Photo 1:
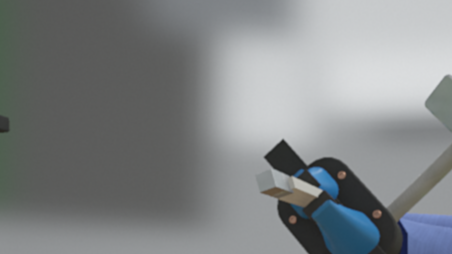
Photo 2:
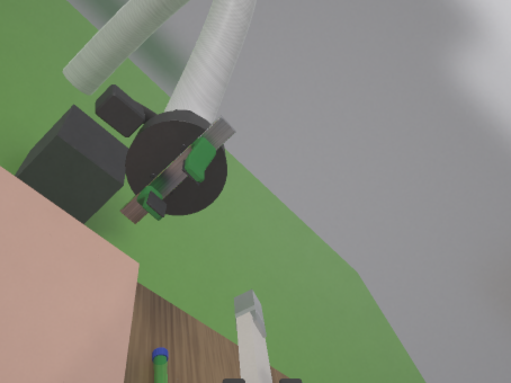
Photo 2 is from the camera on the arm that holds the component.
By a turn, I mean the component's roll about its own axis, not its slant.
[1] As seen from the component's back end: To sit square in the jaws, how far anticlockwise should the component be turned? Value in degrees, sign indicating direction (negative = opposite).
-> -26
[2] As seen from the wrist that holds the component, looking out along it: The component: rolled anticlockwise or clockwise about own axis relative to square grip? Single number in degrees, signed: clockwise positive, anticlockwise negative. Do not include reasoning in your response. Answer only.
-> -26
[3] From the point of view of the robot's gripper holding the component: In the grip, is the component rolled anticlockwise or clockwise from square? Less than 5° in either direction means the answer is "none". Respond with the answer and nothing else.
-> Anticlockwise
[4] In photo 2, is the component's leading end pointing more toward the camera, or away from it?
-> Away
